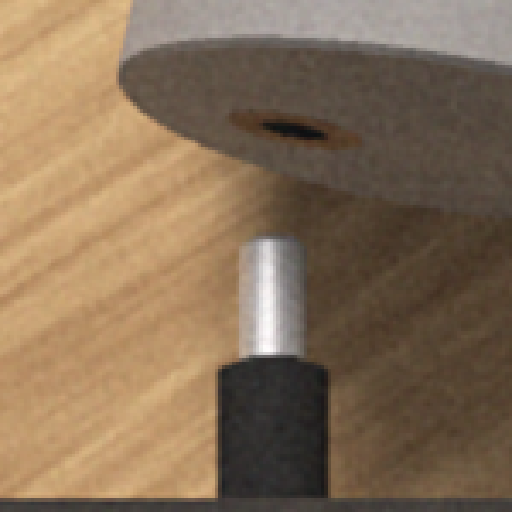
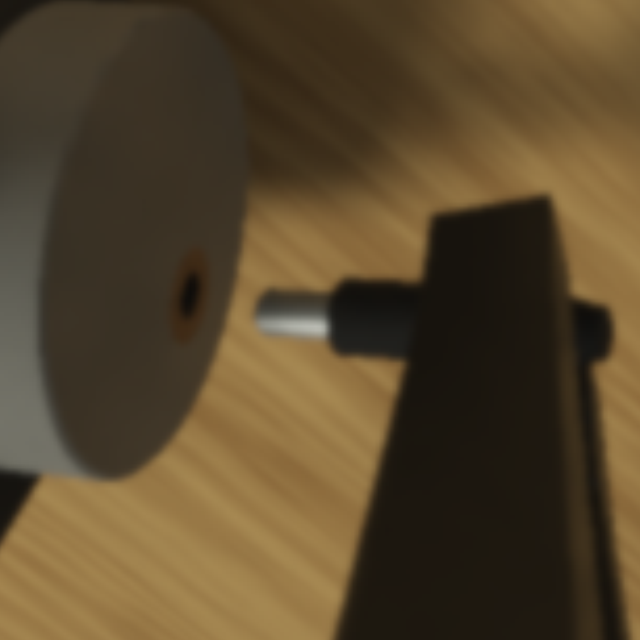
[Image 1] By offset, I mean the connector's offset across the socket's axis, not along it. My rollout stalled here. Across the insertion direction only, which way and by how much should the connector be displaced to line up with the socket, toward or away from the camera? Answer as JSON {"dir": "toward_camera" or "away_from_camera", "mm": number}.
{"dir": "away_from_camera", "mm": 1.3}

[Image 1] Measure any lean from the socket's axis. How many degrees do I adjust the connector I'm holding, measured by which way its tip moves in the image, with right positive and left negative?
10°

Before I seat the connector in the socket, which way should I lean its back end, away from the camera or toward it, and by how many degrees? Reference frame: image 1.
Away from the camera, by 9 degrees.

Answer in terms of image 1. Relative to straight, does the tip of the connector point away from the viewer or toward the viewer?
away

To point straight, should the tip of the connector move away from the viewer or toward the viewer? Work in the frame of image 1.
toward
